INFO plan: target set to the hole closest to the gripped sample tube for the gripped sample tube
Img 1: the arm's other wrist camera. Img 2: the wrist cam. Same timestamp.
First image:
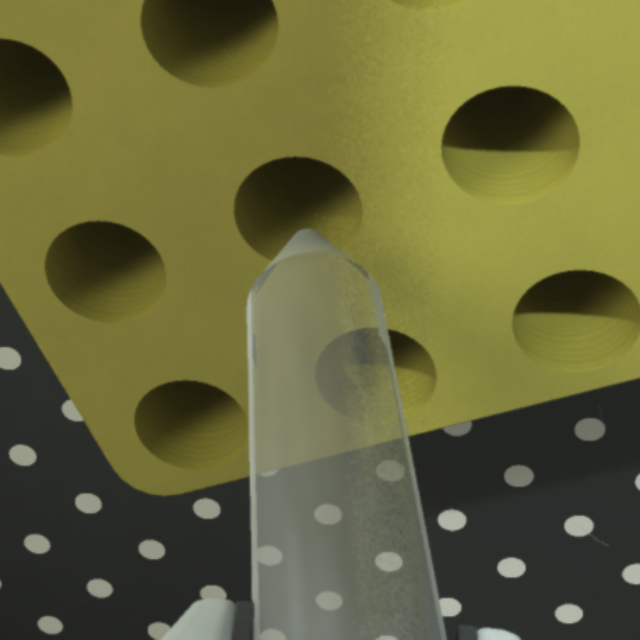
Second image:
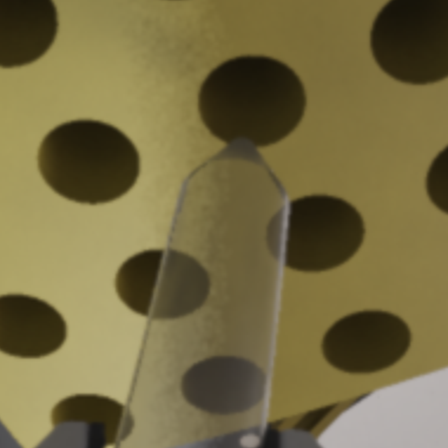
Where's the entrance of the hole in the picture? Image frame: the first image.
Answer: [298, 212]

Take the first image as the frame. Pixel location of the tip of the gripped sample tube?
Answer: [307, 241]

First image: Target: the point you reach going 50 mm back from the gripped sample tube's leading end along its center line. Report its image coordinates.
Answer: [329, 448]

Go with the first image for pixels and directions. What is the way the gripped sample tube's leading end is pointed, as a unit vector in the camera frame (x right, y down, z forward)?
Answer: [-0.01, -0.45, 0.89]

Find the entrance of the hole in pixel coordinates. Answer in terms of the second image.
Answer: [251, 102]

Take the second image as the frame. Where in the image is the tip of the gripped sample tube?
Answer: [242, 148]

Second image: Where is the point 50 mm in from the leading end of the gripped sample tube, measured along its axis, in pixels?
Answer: [213, 317]

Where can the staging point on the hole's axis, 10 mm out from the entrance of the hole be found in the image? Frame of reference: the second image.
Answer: [253, 128]

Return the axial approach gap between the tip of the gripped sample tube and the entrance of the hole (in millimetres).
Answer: 13 mm

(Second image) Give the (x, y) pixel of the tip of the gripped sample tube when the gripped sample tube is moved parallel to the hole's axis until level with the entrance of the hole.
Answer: [240, 113]

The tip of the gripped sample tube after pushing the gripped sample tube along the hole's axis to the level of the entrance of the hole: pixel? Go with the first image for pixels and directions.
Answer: [311, 200]

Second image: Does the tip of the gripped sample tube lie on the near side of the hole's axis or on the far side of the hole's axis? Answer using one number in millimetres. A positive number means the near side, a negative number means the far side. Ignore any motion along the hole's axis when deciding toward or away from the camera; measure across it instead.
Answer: -3

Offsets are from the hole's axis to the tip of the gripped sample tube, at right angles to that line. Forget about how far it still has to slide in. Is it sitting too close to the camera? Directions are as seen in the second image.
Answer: No

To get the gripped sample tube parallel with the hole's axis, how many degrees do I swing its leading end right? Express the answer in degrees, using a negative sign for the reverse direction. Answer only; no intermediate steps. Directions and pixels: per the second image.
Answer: -6

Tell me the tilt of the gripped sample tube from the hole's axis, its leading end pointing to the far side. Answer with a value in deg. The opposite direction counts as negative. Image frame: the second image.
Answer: 0

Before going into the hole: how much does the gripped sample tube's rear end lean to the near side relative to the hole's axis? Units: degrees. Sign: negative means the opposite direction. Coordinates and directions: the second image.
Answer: 0
